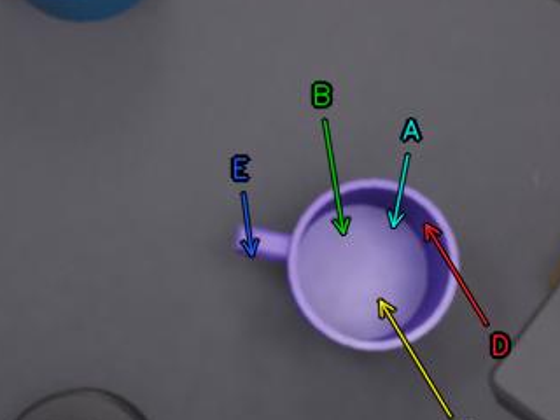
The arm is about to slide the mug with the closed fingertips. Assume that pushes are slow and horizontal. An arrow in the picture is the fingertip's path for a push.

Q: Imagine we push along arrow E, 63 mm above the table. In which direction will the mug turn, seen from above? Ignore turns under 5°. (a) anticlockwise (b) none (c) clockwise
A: a

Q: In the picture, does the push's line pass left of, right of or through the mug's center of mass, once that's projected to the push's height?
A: Left of it

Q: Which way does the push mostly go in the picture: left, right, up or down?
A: down

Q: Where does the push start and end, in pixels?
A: From (243, 193) to (251, 254)
